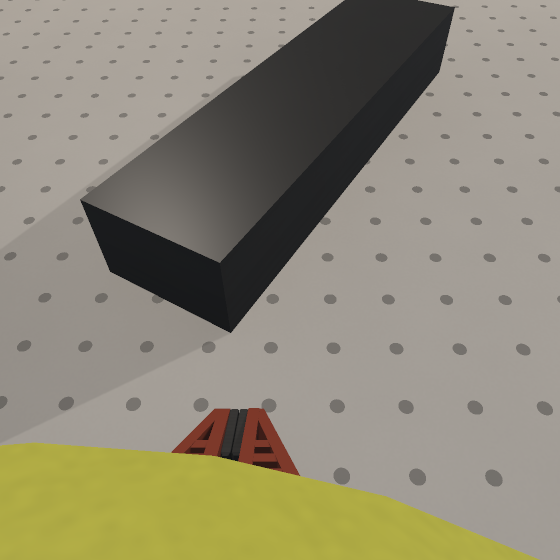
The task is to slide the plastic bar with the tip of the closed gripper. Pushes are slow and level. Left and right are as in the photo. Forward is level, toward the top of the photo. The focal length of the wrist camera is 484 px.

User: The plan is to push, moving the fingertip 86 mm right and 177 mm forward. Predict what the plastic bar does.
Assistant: It slides along with almost no turn.

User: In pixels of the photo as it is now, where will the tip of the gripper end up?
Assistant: (451, 47)

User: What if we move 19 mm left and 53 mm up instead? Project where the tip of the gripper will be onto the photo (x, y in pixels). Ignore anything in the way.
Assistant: (67, 243)

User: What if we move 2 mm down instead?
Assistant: (240, 422)

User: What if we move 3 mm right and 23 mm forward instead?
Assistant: (255, 330)
